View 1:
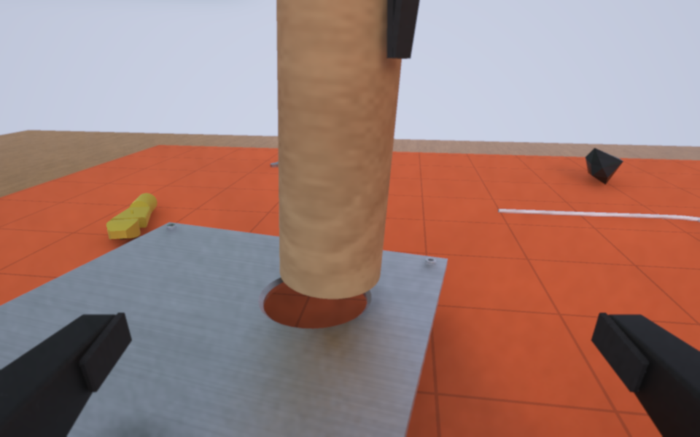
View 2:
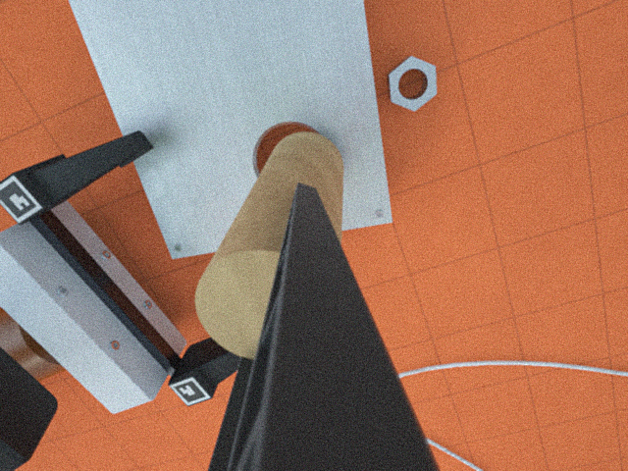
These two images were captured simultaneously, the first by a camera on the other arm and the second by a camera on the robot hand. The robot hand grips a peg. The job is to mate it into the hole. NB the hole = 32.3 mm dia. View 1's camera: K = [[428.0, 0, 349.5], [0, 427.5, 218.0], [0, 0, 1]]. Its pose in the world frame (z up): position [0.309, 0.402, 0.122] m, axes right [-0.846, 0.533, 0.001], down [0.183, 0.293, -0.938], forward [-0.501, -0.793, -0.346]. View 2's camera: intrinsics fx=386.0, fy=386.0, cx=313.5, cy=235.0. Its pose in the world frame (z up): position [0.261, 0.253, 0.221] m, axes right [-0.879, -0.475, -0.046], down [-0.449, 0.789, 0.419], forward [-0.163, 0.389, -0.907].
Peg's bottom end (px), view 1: (330, 269)
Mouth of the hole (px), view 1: (315, 295)
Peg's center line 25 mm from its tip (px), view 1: (333, 196)
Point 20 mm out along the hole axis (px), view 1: (313, 236)
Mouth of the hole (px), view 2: (291, 162)
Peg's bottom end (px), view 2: (306, 169)
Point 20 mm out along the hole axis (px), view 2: (286, 174)
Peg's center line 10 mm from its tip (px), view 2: (304, 177)
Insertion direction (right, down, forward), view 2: [0.05, -0.42, 0.91]
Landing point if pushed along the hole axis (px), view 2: (307, 165)
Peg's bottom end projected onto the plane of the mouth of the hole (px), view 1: (330, 287)
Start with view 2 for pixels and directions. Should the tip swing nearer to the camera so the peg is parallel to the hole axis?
No
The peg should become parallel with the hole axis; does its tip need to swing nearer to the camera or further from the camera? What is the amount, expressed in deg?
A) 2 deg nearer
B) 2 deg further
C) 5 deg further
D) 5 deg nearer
C
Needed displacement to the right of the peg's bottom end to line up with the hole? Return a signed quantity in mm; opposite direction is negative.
-6.9
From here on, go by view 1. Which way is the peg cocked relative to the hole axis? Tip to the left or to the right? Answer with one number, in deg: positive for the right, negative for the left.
-3
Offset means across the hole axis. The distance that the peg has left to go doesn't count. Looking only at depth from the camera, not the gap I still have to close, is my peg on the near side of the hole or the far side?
It's on the far side.
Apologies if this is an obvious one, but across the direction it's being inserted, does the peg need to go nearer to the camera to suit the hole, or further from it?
nearer
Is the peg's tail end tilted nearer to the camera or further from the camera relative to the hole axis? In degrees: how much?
Nearer, 4 deg
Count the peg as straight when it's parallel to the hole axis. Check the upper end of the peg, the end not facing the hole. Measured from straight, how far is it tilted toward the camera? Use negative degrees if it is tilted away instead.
4°
